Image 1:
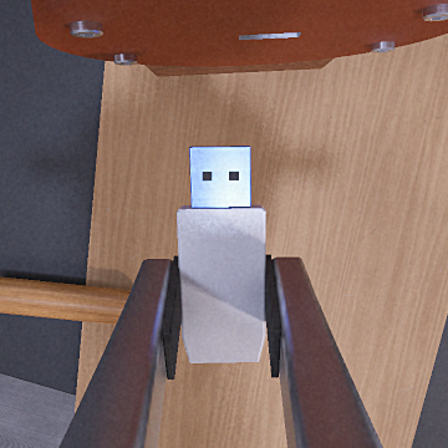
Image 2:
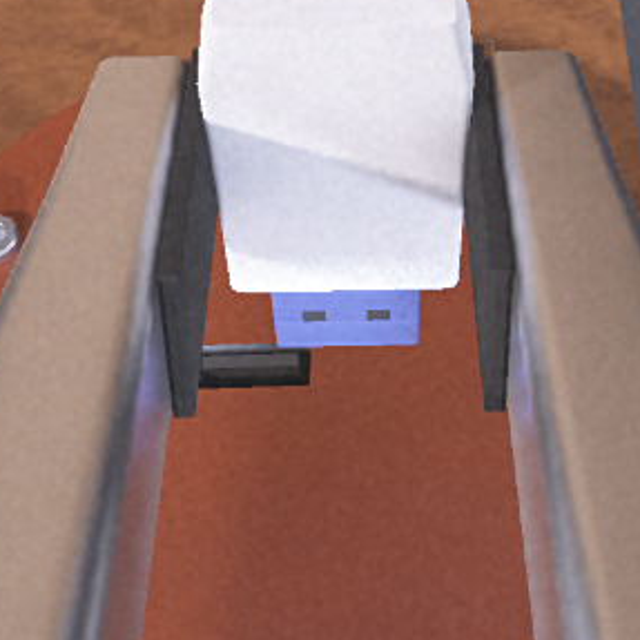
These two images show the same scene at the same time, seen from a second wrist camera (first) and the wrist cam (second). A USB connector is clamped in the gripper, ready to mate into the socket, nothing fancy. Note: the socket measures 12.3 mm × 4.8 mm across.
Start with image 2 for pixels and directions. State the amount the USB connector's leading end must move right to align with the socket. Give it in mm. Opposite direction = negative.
-9.6

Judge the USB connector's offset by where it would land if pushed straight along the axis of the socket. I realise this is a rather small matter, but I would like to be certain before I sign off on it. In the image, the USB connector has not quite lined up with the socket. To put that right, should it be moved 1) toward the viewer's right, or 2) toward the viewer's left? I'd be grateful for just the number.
2

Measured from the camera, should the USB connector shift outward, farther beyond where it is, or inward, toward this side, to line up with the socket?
Outward

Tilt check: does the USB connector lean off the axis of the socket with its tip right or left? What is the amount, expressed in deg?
left, 2°

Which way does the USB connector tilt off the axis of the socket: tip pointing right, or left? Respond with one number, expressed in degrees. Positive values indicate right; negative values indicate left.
-2

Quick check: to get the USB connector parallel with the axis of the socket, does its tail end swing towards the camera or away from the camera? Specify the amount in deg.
away, 1°

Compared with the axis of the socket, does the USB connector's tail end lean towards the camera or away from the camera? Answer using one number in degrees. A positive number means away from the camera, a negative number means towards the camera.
-1
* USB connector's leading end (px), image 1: (220, 146)
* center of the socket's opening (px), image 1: (269, 36)
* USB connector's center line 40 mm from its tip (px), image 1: (224, 336)
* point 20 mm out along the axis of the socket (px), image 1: (272, 139)
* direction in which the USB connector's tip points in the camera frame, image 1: [-0.01, -0.97, -0.25]
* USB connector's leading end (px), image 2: (347, 323)
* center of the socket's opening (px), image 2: (248, 365)
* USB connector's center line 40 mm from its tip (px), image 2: (335, 36)
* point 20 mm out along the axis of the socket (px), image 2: (224, 265)
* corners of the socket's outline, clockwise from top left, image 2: (188, 346), (310, 341), (310, 385), (186, 389)
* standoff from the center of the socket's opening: 20.7 mm
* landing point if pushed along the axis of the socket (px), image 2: (359, 423)
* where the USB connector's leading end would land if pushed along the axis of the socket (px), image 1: (213, 32)

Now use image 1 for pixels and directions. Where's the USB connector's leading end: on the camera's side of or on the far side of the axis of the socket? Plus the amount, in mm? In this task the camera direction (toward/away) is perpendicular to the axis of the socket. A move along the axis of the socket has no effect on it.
camera's side, 6.9 mm

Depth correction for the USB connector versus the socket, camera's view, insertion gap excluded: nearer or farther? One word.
farther
